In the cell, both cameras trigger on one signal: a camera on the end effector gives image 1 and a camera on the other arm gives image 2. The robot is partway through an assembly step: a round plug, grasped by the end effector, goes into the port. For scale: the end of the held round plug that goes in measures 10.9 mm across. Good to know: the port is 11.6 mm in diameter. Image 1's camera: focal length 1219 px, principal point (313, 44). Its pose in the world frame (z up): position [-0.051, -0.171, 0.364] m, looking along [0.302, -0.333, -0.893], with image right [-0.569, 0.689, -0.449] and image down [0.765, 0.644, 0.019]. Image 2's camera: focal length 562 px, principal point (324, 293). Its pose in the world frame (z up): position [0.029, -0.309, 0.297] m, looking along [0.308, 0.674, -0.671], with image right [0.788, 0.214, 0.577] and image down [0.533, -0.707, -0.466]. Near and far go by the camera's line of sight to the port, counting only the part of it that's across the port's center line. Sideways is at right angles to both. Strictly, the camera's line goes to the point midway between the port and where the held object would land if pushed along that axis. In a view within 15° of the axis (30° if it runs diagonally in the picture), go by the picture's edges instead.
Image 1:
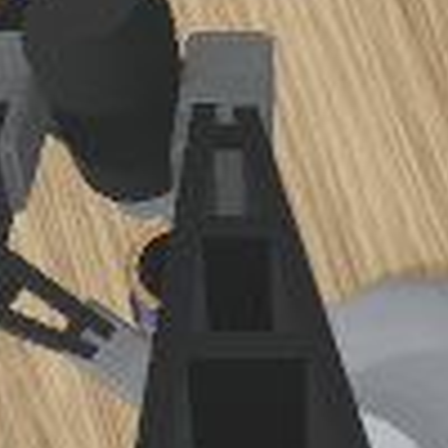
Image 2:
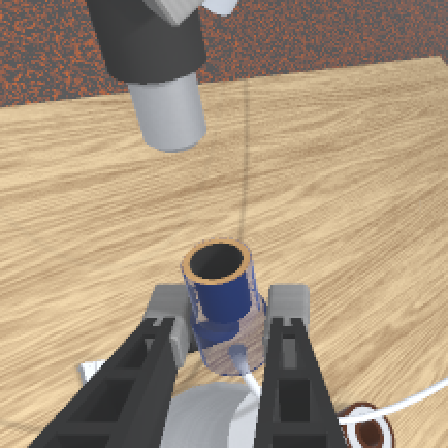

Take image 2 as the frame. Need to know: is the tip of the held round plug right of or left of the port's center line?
Left

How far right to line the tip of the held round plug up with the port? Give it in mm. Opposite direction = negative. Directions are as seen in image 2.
1.9

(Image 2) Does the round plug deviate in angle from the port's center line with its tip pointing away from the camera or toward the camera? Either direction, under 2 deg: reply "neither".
neither

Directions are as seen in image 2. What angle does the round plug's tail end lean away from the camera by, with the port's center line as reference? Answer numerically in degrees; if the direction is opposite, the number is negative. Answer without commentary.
0

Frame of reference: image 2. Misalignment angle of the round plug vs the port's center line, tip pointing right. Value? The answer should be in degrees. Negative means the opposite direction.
0
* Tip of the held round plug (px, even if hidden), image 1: (149, 184)
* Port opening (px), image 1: (174, 266)
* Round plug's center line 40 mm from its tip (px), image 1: (104, 48)
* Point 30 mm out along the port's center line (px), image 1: (152, 199)
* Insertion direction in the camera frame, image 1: [0.00, 0.46, 0.89]
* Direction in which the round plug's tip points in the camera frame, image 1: [0.00, 0.46, 0.89]
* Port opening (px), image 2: (216, 260)
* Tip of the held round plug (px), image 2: (177, 141)
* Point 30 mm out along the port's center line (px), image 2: (187, 135)
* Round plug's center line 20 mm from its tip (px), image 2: (147, 21)
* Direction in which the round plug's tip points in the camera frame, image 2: [0.04, 0.70, 0.72]
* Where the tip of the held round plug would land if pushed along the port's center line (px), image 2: (208, 265)
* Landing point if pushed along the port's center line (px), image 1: (172, 253)
